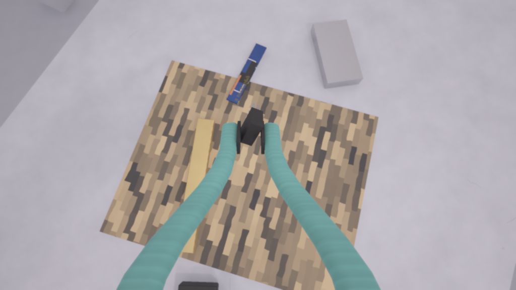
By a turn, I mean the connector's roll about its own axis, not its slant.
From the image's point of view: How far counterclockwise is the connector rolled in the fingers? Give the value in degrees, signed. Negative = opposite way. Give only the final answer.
-24
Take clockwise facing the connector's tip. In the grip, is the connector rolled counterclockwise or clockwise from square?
counterclockwise
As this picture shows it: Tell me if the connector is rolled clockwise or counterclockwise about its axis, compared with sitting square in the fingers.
clockwise
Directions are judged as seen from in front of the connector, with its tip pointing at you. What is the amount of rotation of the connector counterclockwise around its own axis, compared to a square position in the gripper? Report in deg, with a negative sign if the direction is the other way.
+24
